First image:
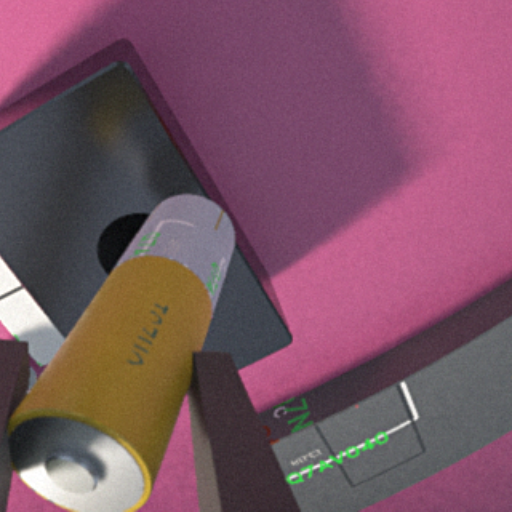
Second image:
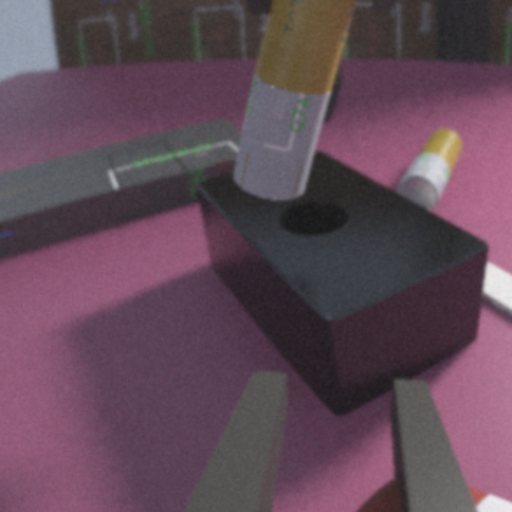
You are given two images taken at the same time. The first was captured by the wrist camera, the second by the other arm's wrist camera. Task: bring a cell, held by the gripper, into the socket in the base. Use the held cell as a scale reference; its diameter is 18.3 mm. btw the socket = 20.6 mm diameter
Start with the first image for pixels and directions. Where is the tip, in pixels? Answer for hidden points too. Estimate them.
(190, 235)

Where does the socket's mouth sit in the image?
(139, 251)

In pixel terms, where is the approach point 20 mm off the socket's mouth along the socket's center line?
(140, 296)

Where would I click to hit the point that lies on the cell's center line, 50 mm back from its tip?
(114, 390)

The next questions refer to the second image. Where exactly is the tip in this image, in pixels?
(268, 182)

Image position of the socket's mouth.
(313, 218)

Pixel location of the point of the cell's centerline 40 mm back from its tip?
(306, 28)

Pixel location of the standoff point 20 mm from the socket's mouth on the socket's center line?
(309, 154)

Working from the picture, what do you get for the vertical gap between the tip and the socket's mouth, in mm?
18.1 mm

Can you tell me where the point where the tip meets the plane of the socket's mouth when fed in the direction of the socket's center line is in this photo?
(275, 243)

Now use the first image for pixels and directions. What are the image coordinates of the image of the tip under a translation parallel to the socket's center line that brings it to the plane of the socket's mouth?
(183, 199)

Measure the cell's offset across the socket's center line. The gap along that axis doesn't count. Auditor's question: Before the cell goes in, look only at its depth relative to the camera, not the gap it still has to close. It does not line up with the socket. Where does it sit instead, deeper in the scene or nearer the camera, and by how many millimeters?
Nearer the camera, 12.5 mm

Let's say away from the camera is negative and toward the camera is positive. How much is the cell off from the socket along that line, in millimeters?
+12.5 mm

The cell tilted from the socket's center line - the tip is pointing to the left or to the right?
right

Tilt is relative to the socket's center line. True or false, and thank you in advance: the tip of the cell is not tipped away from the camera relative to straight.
False

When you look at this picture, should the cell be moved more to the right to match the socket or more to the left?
left

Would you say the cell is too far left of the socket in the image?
No

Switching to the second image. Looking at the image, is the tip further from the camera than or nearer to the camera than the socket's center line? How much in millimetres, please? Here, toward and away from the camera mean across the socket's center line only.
nearer, 12.7 mm

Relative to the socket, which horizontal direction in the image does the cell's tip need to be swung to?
Right

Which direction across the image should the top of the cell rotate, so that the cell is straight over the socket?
Left
